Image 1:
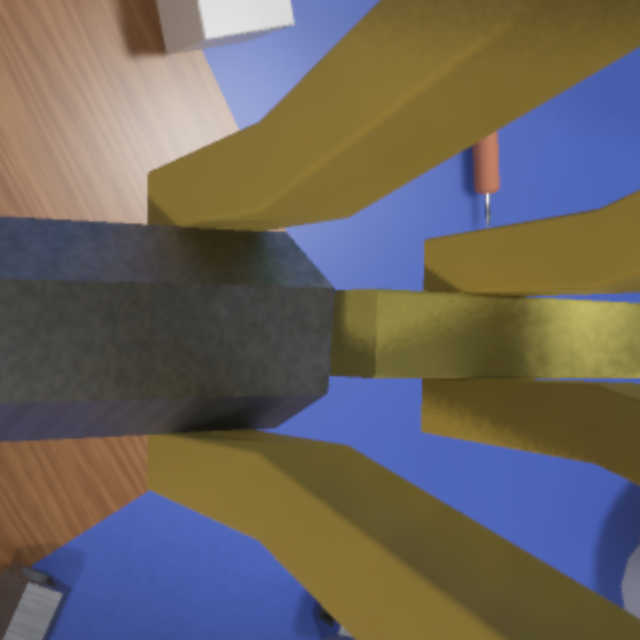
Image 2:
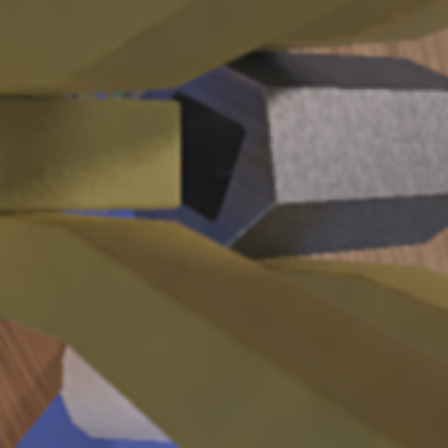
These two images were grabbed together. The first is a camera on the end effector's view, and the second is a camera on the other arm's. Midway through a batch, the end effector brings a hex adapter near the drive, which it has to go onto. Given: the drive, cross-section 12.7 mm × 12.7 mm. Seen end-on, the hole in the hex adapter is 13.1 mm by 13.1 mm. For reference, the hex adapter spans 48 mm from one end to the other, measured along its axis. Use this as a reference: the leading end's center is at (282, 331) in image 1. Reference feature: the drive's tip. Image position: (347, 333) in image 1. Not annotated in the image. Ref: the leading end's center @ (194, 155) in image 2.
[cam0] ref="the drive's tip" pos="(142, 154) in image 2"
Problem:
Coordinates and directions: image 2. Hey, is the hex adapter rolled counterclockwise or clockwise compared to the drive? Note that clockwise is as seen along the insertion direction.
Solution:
counterclockwise
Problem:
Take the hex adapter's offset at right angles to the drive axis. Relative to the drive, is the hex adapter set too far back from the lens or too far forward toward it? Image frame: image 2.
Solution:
Too far back from the lens, 2 mm.
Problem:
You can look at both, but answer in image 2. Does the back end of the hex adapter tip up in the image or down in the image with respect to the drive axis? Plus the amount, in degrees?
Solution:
1° up
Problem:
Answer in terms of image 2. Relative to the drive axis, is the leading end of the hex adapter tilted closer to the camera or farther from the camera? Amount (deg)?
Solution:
2° closer
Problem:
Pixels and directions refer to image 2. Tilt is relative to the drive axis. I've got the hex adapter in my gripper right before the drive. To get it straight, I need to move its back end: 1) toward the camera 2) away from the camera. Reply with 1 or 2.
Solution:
1
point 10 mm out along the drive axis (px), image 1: (291, 331)
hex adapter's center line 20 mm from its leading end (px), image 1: (155, 330)
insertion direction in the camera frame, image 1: [0.87, 0.02, 0.50]
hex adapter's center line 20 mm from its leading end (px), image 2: (296, 153)
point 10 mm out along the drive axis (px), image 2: (201, 155)
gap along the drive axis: 10 mm
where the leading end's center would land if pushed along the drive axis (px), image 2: (134, 155)
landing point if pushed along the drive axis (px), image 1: (341, 332)
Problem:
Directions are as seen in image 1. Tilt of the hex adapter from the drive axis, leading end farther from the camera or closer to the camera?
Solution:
closer
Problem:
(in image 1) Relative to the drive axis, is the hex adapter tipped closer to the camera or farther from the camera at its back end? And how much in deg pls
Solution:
2° farther
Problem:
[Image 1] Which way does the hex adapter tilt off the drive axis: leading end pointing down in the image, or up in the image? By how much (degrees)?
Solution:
1° up
